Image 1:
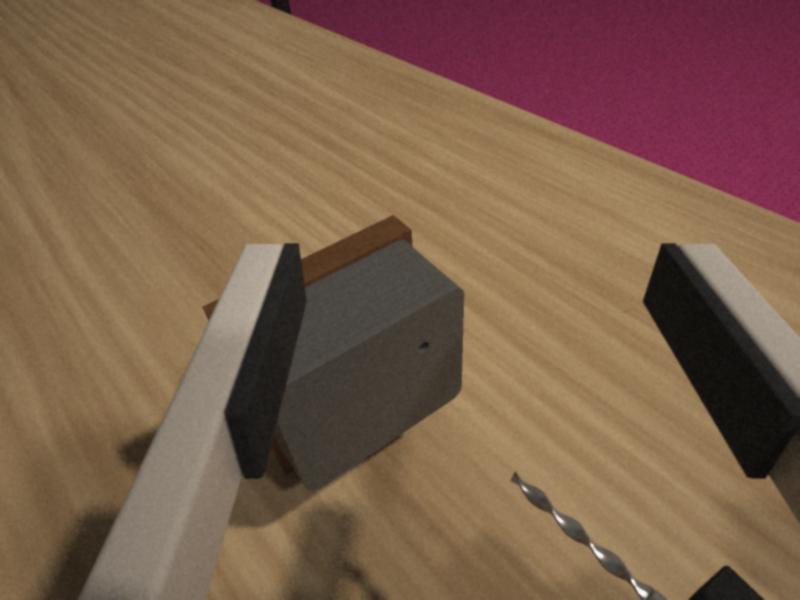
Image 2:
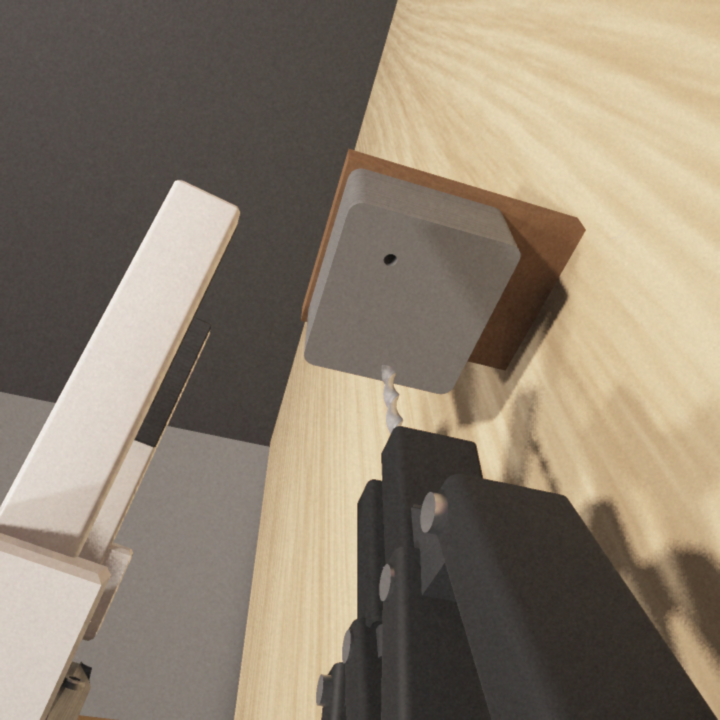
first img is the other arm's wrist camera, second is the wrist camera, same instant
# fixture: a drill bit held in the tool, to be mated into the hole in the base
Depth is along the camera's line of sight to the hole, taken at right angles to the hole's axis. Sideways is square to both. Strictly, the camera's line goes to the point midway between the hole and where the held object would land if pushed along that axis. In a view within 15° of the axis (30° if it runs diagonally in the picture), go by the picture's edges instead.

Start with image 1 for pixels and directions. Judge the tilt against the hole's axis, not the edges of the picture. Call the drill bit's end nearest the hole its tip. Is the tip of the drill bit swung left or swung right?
It's swung left.
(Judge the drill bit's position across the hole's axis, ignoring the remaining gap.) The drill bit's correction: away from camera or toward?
Away from the camera.
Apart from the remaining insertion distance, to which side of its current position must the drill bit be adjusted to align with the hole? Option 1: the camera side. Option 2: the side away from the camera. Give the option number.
2
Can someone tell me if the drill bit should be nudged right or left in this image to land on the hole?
It should be nudged right.
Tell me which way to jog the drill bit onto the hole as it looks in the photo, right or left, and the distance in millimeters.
Right, 5.5 millimeters
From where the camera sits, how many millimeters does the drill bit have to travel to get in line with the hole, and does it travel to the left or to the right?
5.5 mm, to the right
